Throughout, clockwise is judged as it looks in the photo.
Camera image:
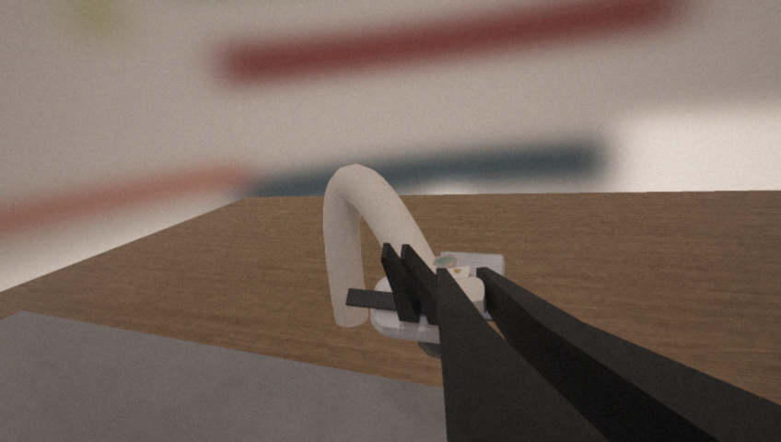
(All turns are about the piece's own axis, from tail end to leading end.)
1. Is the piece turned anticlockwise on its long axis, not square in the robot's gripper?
Yes
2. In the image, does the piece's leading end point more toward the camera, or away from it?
Away
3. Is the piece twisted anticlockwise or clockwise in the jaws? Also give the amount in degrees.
Anticlockwise, 8°
